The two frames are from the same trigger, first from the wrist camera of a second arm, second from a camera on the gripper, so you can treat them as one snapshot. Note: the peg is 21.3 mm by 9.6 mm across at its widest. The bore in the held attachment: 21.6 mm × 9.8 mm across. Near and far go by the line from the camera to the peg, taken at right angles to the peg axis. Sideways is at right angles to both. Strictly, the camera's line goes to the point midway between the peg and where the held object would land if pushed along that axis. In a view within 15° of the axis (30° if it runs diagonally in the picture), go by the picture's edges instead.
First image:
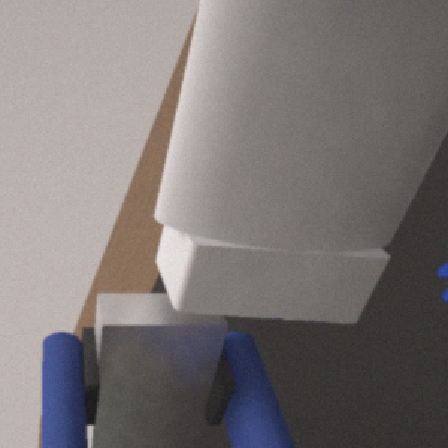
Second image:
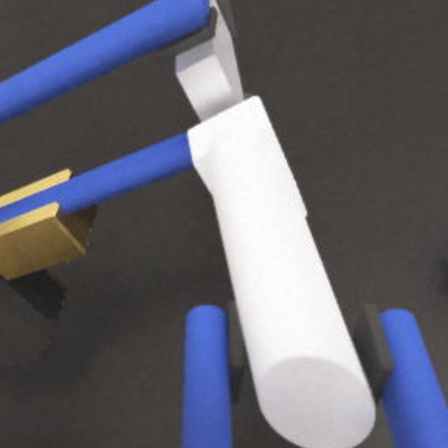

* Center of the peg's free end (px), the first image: (160, 308)
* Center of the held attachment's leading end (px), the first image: (249, 290)
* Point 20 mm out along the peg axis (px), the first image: (178, 200)
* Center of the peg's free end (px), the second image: (215, 105)
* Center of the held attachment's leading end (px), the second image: (244, 160)
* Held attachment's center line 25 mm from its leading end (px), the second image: (264, 227)
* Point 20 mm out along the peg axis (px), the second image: (221, 150)
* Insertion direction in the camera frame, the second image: [-0.03, -0.75, 0.66]
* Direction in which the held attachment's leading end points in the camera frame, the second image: [-0.11, -0.77, 0.62]
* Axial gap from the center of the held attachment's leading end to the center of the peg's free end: 3.3 mm
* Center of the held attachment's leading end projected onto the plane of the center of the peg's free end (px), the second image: (243, 153)
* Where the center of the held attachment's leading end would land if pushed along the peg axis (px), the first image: (244, 305)
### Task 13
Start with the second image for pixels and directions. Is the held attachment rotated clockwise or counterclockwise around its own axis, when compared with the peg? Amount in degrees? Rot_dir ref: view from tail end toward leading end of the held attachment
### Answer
0°
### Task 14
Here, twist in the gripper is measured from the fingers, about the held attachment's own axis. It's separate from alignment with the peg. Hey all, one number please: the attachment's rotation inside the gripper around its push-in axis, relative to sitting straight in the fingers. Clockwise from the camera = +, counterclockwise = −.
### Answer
-27°
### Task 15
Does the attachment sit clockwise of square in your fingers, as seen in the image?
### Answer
No
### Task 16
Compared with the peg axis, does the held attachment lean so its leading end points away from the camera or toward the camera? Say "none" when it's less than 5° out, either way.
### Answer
none
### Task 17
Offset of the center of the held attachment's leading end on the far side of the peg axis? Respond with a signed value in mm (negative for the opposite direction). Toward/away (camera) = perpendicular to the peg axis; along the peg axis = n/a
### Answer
14.3
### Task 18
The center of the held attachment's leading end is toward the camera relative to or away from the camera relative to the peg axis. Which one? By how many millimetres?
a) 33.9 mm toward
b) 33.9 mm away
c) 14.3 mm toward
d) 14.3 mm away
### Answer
d
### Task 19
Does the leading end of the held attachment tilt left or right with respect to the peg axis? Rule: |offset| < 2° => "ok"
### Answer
Left
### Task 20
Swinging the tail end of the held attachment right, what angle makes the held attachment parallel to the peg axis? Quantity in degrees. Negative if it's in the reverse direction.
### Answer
-4
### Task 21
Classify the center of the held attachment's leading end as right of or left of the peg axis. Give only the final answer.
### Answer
Right
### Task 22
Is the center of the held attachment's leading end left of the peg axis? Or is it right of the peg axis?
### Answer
Right
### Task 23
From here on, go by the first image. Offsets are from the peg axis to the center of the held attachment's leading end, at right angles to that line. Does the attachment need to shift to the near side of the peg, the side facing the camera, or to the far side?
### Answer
near
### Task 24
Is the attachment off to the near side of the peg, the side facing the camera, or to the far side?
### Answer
far
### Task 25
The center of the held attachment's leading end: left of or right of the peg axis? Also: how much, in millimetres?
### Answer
13.8 mm right
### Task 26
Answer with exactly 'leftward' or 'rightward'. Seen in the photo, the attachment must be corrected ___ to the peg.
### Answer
leftward
